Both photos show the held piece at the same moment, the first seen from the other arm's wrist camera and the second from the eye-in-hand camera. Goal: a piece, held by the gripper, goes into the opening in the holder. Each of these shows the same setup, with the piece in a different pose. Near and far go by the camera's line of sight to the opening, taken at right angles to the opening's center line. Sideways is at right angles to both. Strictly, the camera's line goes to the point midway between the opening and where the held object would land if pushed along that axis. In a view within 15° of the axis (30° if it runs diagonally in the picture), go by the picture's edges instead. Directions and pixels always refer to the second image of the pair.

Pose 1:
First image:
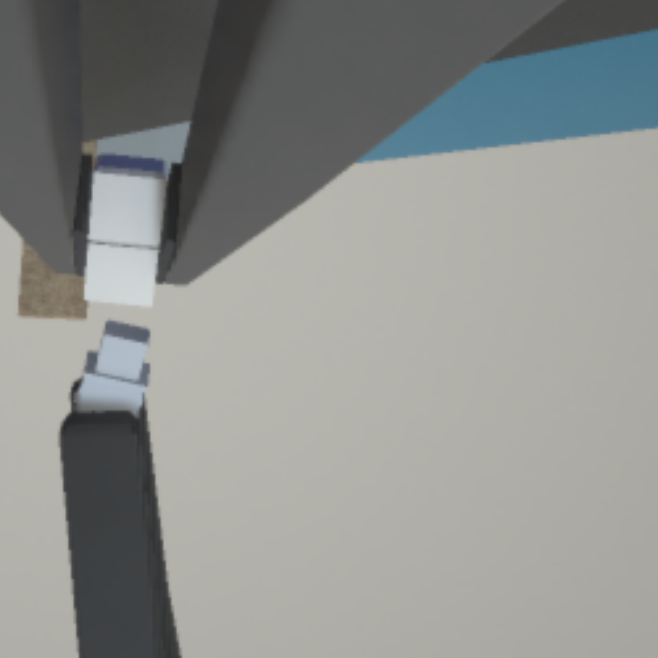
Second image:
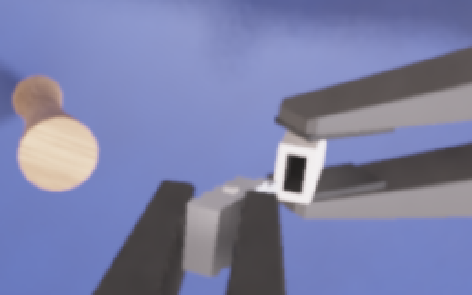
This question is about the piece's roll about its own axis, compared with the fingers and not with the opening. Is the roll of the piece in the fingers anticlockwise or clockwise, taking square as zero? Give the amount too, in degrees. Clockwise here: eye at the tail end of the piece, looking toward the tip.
Clockwise, 2°

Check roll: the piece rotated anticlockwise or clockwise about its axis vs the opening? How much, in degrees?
Anticlockwise, 2°

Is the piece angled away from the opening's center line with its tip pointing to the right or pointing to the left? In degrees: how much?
Right, 13°

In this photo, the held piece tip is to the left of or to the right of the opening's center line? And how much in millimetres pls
Left, 3.0 mm
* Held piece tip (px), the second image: (266, 199)
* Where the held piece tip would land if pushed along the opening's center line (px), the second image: (275, 181)
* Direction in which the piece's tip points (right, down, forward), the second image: [0.33, 0.07, 0.94]

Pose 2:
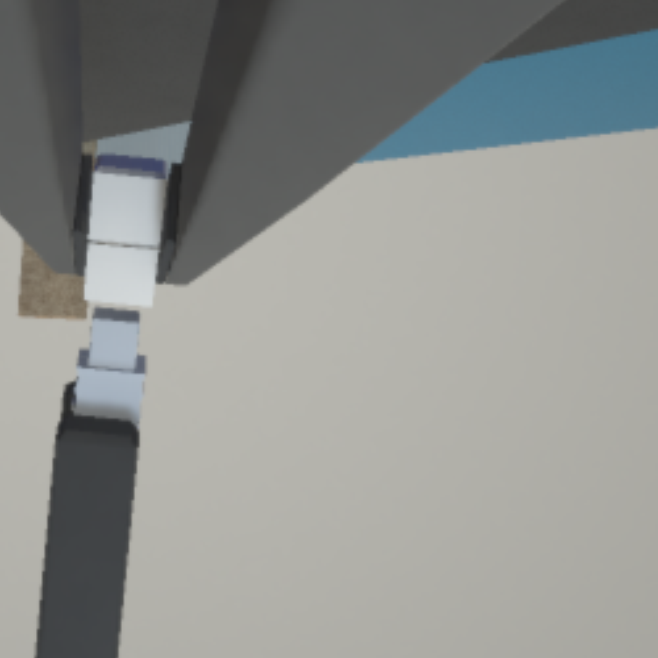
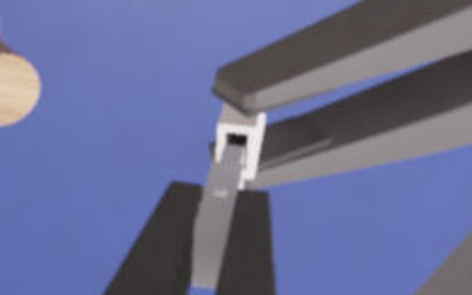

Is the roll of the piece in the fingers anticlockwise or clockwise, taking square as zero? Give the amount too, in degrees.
0°

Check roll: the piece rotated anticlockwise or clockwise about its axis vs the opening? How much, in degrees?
0°

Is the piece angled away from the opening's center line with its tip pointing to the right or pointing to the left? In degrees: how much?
0°

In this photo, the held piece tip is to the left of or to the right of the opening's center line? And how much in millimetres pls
0.0 mm
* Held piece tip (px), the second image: (233, 163)
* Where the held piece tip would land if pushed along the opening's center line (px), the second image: (235, 151)
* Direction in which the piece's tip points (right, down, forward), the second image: [0.08, -0.26, 0.96]

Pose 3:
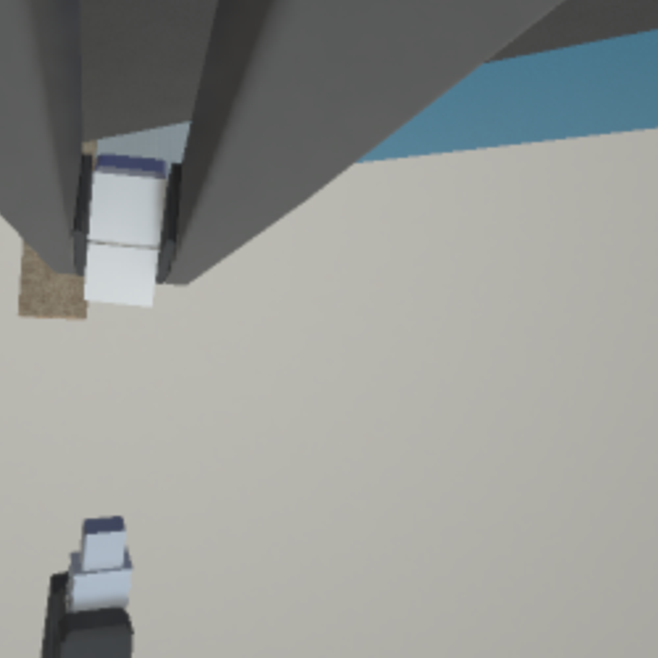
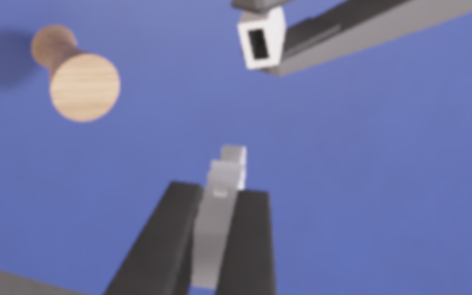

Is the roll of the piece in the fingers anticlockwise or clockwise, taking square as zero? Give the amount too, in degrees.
0°

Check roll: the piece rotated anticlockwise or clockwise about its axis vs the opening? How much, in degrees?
Clockwise, 15°

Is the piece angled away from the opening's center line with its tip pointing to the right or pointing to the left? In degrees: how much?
0°

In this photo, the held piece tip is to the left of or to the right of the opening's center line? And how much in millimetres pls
Right, 0.8 mm
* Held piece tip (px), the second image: (233, 163)
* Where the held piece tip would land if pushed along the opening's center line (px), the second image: (260, 51)
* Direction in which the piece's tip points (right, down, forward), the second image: [0.08, -0.26, 0.96]

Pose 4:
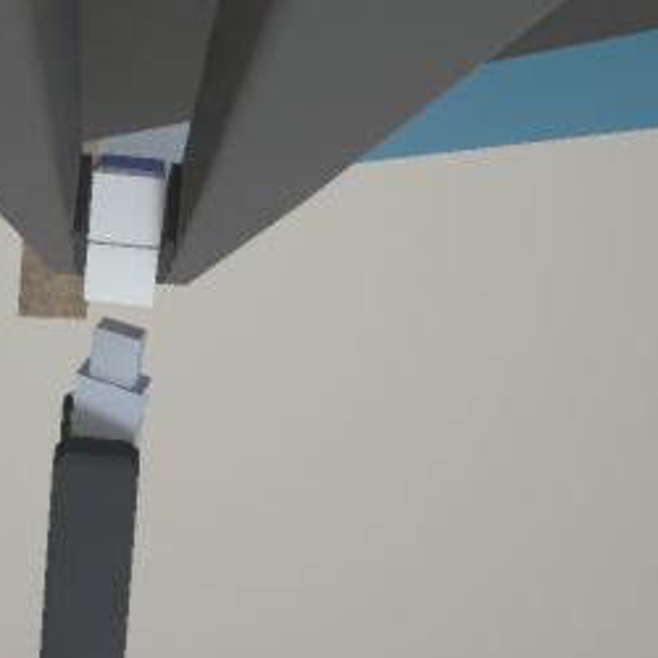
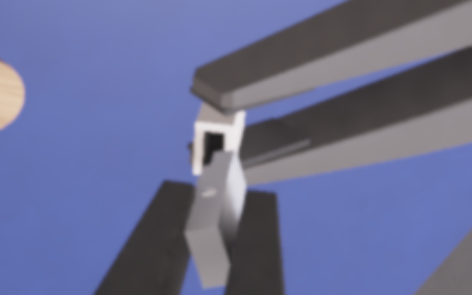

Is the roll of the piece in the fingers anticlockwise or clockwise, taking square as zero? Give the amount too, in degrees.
Anticlockwise, 18°

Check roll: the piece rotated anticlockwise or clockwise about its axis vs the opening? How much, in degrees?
Anticlockwise, 18°

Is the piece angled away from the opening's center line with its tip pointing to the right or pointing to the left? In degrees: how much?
0°

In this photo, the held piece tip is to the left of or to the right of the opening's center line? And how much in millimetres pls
Right, 3.9 mm
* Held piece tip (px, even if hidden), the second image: (230, 168)
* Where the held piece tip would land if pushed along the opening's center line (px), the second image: (232, 156)
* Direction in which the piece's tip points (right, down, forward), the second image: [0.05, -0.21, 0.98]

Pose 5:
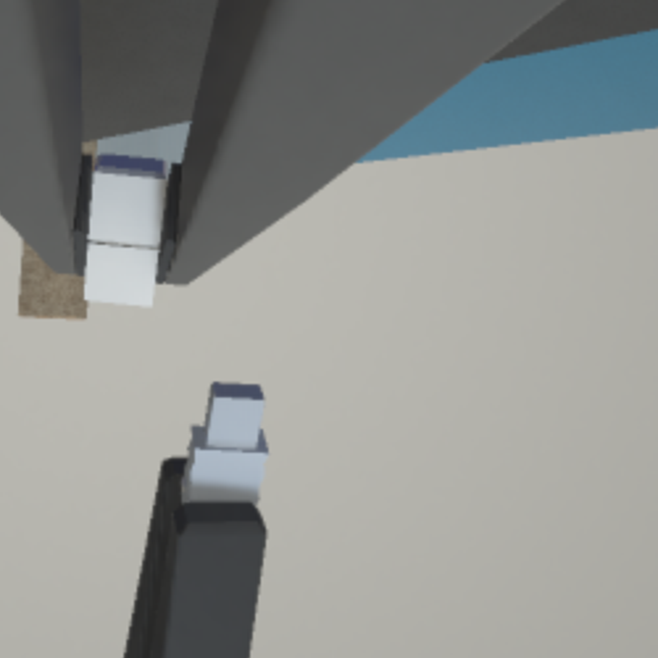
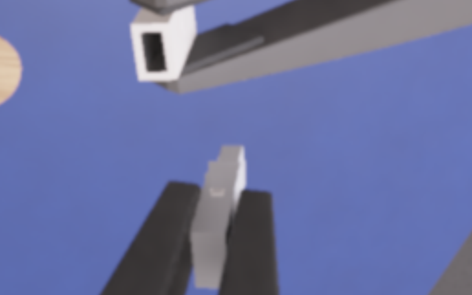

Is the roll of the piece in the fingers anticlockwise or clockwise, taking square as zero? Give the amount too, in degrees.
Anticlockwise, 5°

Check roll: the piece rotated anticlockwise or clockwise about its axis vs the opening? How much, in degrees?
Clockwise, 4°

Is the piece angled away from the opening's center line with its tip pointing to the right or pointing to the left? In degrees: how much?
0°

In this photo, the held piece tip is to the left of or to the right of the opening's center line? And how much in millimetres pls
Right, 21.2 mm
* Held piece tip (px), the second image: (233, 163)
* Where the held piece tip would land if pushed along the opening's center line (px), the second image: (237, 144)
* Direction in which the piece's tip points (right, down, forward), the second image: [0.08, -0.26, 0.96]

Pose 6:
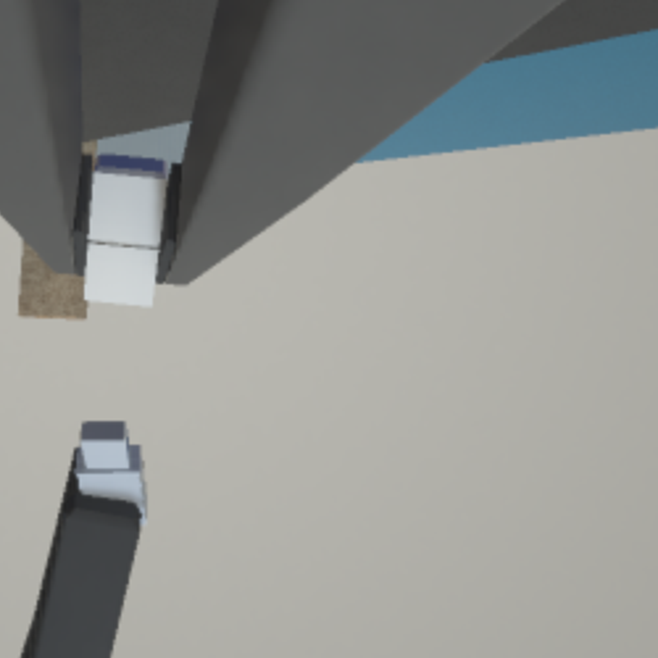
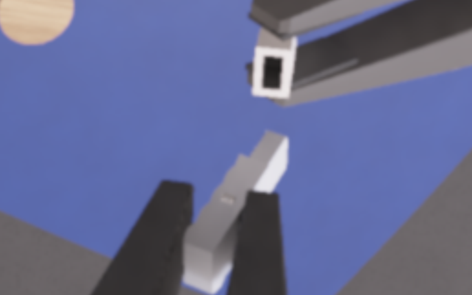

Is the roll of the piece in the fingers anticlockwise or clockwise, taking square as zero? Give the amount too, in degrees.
Anticlockwise, 1°

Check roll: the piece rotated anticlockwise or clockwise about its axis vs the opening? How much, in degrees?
Clockwise, 1°

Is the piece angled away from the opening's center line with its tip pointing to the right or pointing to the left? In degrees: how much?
Right, 18°

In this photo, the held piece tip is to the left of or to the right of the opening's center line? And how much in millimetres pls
Right, 3.3 mm
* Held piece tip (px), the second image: (276, 148)
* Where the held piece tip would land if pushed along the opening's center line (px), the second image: (287, 73)
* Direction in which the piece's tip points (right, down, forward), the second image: [0.41, -0.45, 0.79]
